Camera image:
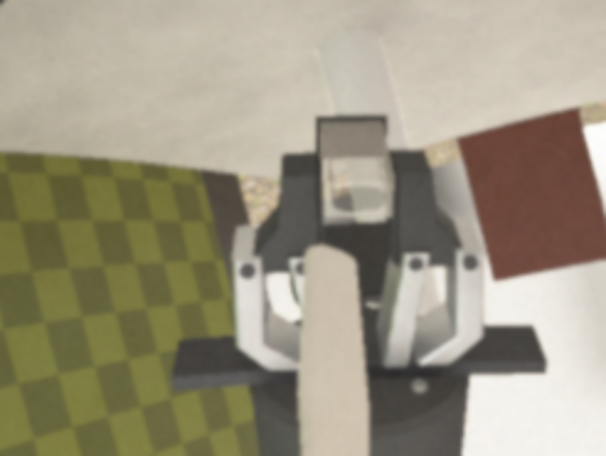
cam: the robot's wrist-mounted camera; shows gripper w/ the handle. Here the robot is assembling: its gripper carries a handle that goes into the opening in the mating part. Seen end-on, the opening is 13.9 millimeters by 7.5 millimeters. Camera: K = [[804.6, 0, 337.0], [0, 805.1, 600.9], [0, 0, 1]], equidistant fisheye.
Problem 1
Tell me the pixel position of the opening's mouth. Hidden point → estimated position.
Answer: [358, 199]
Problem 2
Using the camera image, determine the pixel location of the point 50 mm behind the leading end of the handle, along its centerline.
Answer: [332, 365]
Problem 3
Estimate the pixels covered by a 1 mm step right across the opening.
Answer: 4.0
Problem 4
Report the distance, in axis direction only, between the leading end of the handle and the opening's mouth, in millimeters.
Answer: 30.4 mm
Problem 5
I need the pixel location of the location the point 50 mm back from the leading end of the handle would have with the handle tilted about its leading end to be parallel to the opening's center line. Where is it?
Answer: [338, 412]
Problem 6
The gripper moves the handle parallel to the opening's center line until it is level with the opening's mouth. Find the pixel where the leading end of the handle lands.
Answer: [326, 188]
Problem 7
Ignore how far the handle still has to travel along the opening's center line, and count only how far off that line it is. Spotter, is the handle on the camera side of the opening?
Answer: Yes
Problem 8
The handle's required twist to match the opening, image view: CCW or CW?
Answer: CCW
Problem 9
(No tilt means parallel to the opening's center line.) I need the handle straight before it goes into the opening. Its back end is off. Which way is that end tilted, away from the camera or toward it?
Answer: Toward the camera.
